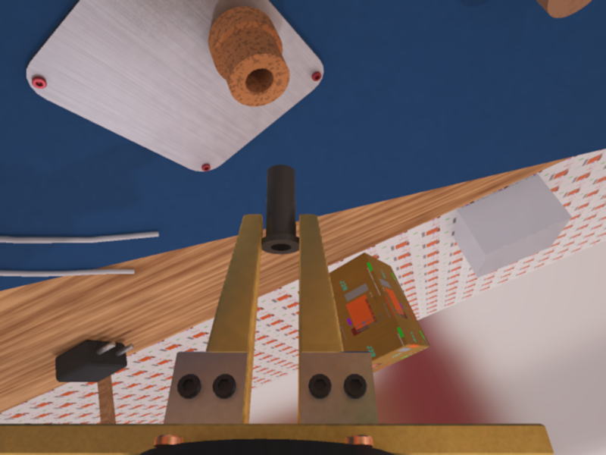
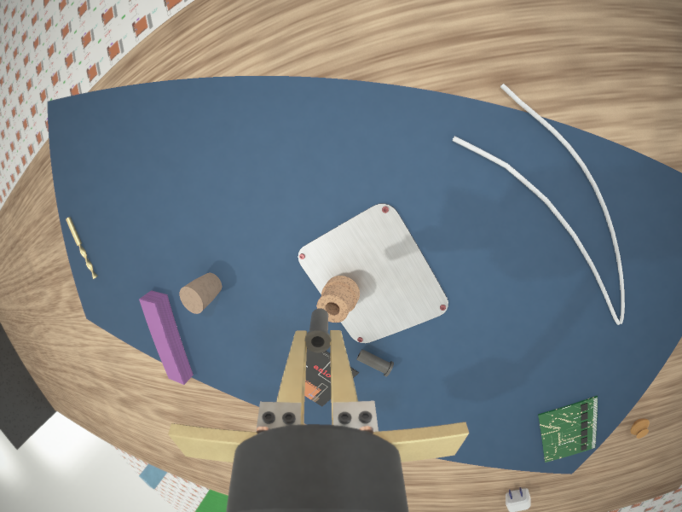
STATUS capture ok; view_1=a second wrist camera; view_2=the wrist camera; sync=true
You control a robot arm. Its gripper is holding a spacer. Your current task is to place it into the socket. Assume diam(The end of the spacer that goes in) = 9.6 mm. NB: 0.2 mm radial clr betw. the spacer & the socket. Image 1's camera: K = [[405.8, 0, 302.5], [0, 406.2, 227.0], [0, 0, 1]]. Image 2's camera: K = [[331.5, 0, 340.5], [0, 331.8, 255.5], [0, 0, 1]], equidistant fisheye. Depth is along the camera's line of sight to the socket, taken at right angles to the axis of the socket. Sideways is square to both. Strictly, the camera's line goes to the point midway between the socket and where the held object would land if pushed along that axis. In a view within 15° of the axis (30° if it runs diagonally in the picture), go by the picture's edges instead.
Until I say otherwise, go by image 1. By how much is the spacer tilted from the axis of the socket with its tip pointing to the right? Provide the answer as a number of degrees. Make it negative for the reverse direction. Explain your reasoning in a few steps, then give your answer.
Tip at (281, 172)
20 mm back along its center line: (281, 226)
If it were straight, that would be at (299, 220)
The difference has a component of 20.1 px to the left
At about 3.15 px/mm, that's 20.1 / 3.15 = 6.4 mm
Its rear end leans asin(6.4 / 20) = 19° that way, so its tip points to the right
So: 19
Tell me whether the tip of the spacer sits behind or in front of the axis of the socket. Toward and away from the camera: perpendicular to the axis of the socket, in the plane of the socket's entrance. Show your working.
Image 1: tip at (281, 172), socket at (259, 81)
Image 2: tip at (319, 316), socket at (332, 309)
Let g be the gap along the axis, d the offset away from image 1's camera, and s the offset to the right in image 1
s ≈ -5.0 mm
In image 1 it looks 29.0 mm out along the axis: 0.66 g + 0.75 d + 0.02 s = 29.0
In image 2 it looks 6.8 mm out along the axis: 0.61 g - 0.63 d + 0.48 s = 6.8
Solving: g = 28.9 mm, d = 13.4 mm
So: behind
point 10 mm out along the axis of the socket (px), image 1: (268, 101)
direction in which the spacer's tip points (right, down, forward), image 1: [-0.02, -0.92, 0.39]
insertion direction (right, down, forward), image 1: [-0.32, -0.82, 0.48]
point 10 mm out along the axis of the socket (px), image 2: (327, 317)
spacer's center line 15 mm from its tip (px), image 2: (318, 329)
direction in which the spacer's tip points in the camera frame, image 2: [-0.02, -0.30, 0.95]
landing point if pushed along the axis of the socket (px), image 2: (335, 291)
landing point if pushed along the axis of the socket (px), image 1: (257, 113)
